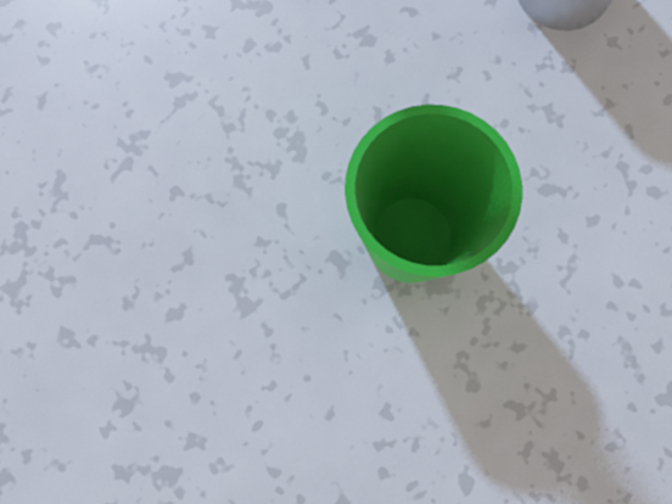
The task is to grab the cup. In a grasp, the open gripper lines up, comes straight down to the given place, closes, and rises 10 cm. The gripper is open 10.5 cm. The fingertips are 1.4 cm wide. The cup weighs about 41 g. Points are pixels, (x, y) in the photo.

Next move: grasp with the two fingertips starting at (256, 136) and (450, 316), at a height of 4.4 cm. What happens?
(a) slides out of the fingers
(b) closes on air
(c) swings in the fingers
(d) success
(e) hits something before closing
a
